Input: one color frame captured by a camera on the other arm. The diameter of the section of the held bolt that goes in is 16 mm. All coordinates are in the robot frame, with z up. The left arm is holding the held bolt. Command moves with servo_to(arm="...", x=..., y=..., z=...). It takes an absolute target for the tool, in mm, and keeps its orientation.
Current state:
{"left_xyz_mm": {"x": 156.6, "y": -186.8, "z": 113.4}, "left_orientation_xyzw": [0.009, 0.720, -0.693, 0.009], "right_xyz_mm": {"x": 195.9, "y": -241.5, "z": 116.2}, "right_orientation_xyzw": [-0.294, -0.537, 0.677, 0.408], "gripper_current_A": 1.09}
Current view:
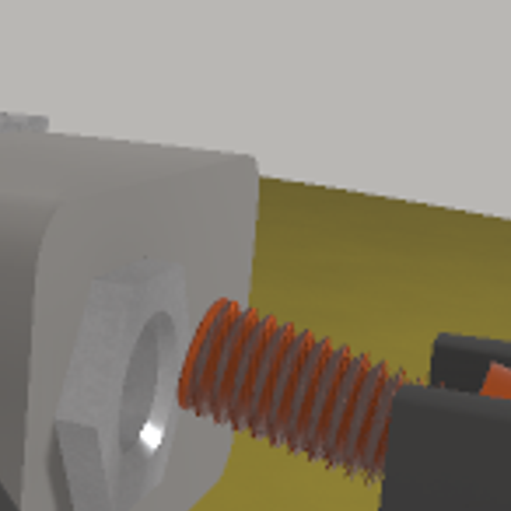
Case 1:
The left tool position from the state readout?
{"x": 156.6, "y": -186.8, "z": 113.4}
